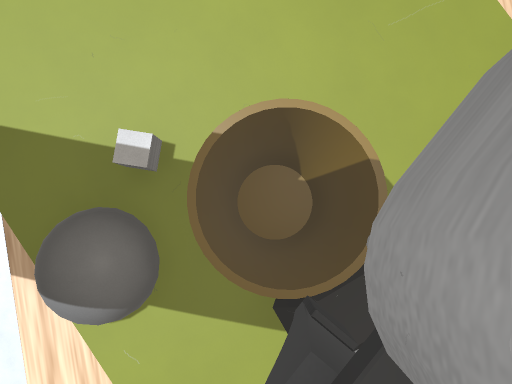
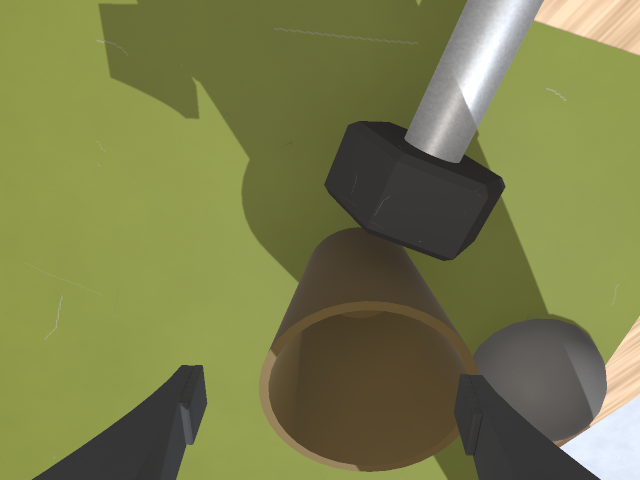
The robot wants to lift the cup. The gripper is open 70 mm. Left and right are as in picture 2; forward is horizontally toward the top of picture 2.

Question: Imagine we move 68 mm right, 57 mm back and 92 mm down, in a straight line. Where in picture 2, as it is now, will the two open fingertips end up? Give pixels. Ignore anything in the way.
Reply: (398, 349) and (539, 353)

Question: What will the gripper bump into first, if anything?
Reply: The cup
